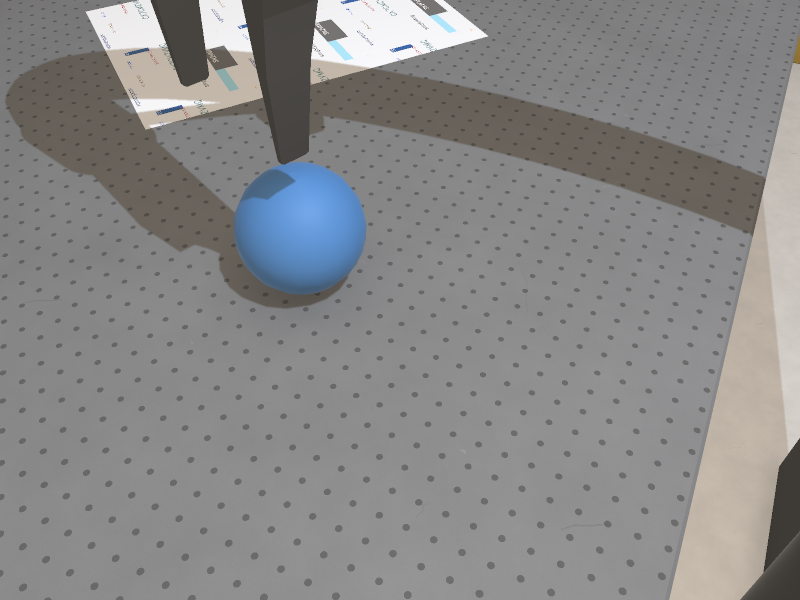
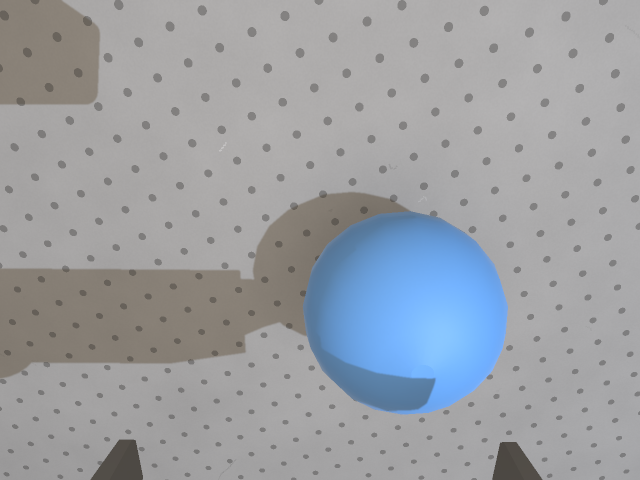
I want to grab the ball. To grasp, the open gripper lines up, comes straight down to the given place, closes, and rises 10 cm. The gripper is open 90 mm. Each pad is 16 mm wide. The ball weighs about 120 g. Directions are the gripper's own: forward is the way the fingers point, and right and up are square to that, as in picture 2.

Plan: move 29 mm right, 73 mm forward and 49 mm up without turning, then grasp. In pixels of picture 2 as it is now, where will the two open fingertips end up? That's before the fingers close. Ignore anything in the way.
[275, 193] and [519, 194]

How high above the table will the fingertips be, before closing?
24 mm

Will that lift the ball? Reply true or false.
false
